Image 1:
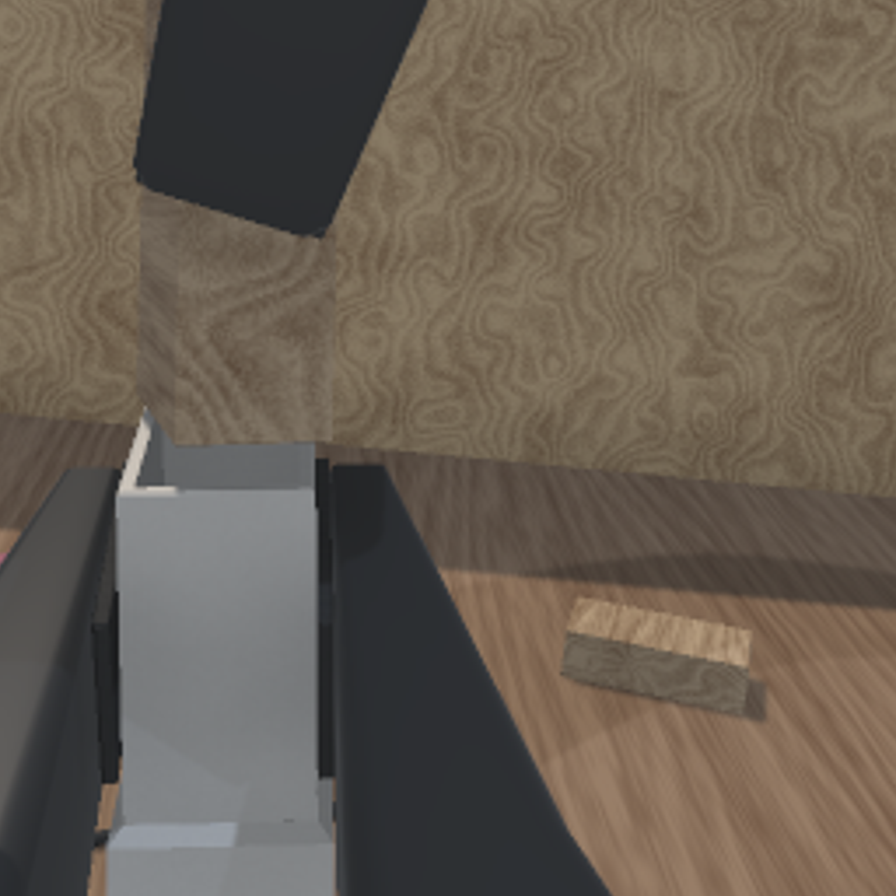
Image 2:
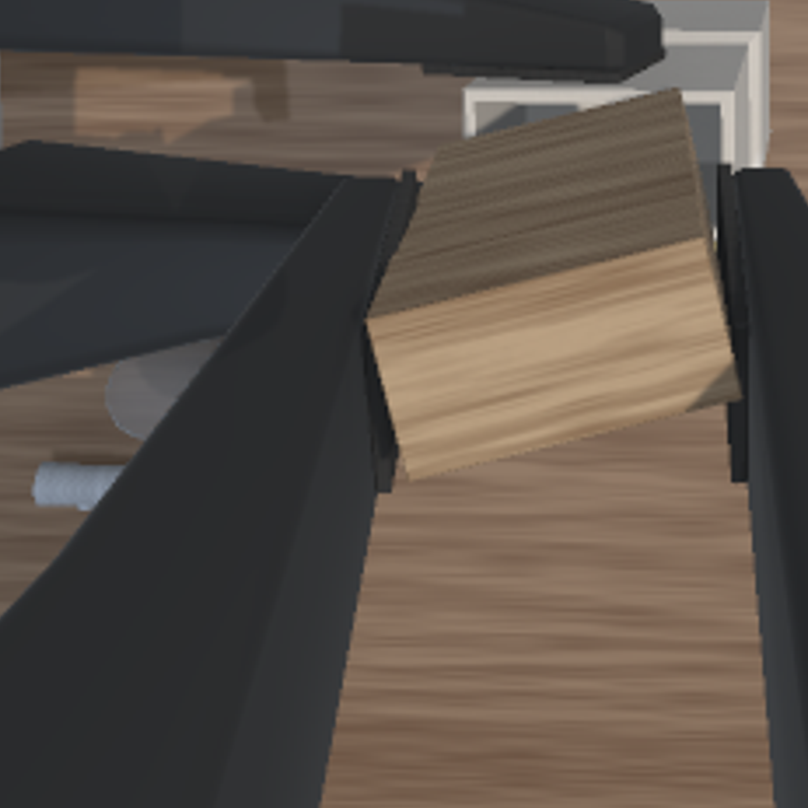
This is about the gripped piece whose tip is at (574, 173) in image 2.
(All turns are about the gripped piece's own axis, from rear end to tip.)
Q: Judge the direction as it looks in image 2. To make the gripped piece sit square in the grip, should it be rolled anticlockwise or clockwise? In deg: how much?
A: Clockwise, 13°
